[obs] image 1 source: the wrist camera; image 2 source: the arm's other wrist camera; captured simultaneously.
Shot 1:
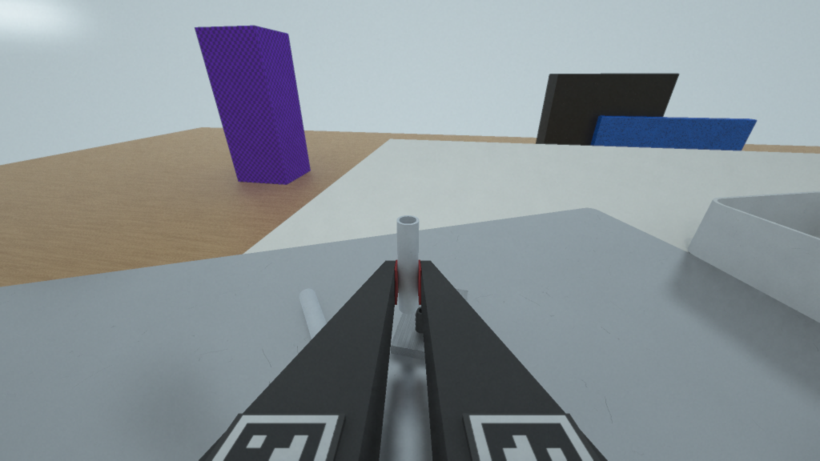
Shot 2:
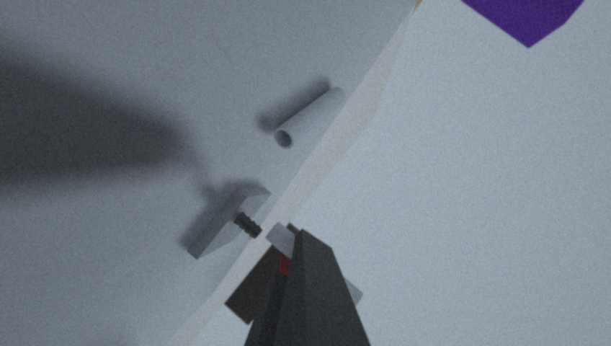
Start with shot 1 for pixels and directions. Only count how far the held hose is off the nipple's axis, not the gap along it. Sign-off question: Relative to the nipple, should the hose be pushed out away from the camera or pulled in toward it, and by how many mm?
Out away from the camera, 1.9 mm

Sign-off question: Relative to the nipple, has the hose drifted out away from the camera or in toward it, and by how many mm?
In toward the camera, 1.9 mm

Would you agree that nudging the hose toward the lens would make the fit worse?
Yes

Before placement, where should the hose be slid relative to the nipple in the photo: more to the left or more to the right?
It should be slid more to the right.
